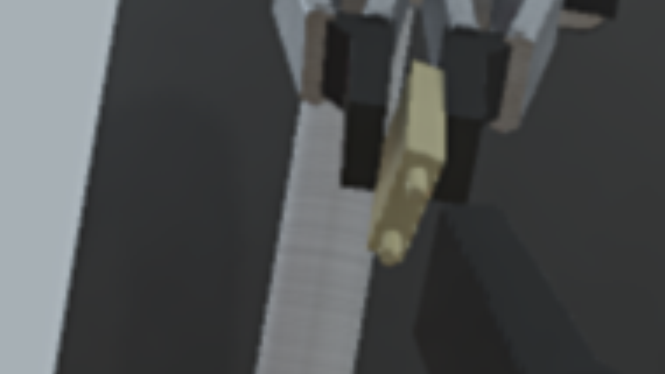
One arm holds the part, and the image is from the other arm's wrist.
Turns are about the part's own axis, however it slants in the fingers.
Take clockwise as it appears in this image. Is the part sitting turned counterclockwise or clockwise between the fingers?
clockwise
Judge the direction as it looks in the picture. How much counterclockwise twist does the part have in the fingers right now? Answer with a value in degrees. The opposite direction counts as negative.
-12
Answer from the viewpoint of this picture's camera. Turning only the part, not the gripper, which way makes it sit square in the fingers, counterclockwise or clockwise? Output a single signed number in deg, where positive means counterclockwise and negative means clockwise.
12
